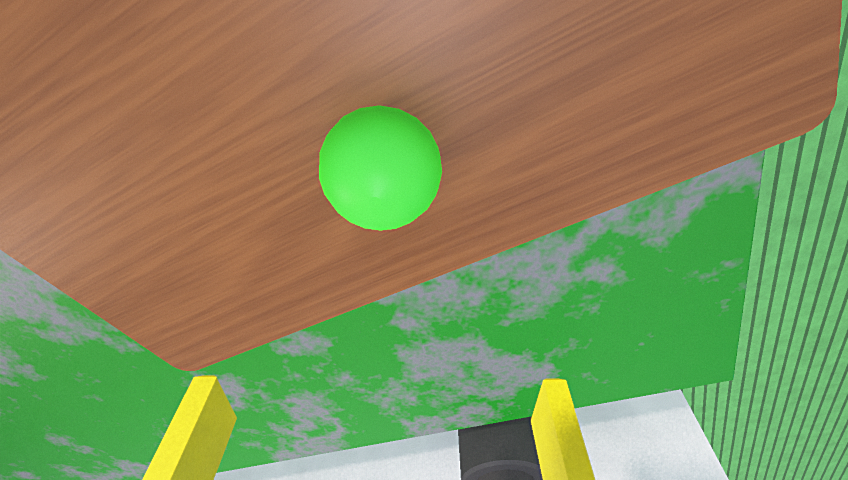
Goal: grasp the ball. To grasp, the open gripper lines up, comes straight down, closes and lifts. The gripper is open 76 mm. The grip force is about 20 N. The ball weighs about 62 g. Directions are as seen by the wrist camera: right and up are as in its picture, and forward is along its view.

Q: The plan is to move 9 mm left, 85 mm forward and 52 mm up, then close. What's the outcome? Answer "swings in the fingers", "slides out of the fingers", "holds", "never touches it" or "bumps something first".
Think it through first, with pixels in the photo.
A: Open fingertips: (296, 209) and (465, 210)
Their height above the table: 52 mm
Way in: clear.
The fingers overlap it by 6 mm from their tips.
They meet a corner or a slope.
That's too steep for friction to hold.
Answer: slides out of the fingers

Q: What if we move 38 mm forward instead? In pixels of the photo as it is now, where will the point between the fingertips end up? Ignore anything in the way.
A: (393, 353)

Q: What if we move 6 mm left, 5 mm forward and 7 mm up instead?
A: (361, 361)
